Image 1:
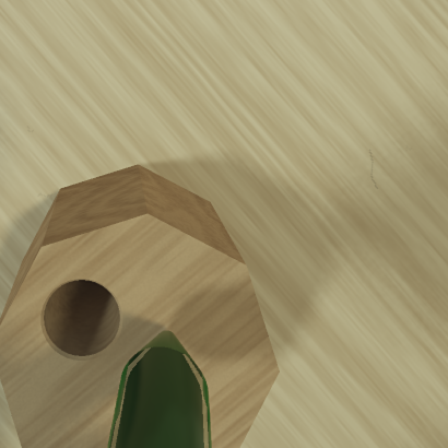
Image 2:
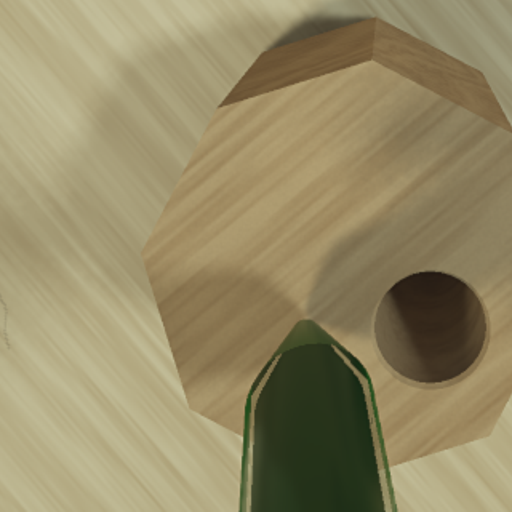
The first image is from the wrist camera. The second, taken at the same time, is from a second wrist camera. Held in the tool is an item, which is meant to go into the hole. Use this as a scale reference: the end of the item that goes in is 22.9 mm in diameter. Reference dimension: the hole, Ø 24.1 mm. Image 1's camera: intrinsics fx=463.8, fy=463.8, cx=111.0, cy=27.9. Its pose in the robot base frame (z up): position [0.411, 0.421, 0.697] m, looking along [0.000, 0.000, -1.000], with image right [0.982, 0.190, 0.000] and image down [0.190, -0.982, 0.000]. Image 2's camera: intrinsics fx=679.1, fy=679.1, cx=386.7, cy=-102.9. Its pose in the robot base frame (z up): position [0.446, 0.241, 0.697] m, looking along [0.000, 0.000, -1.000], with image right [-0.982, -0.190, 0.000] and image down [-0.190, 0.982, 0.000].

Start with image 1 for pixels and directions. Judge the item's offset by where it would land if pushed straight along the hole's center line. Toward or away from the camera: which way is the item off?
Away from the camera

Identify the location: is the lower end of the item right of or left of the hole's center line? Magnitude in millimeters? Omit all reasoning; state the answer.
right, 26.0 mm

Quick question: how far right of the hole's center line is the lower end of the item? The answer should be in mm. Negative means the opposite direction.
+26.0

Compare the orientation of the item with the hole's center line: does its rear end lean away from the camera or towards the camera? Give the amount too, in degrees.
towards, 1°

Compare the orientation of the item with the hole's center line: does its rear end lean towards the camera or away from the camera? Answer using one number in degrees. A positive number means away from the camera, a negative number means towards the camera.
-1

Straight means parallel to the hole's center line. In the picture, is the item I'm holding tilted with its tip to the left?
No

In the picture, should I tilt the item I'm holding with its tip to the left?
Yes

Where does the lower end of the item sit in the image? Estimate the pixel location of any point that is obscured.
(167, 339)

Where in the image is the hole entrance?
(81, 319)

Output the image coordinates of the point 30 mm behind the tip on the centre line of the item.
(161, 421)

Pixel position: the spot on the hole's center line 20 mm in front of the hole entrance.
(77, 366)

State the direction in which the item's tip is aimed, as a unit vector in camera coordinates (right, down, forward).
[0.16, 0.01, 0.99]

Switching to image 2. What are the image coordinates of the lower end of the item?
(305, 332)

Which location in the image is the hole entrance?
(430, 329)

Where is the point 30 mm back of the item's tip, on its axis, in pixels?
(313, 451)

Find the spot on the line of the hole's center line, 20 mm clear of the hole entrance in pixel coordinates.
(437, 398)

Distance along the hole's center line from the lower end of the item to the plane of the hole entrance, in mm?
5.3 mm

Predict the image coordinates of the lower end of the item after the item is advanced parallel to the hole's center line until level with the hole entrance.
(308, 316)

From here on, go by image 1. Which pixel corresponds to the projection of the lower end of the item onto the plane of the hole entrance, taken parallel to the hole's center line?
(165, 328)

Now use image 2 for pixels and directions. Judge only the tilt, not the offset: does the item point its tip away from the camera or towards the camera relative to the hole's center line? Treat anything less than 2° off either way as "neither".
neither
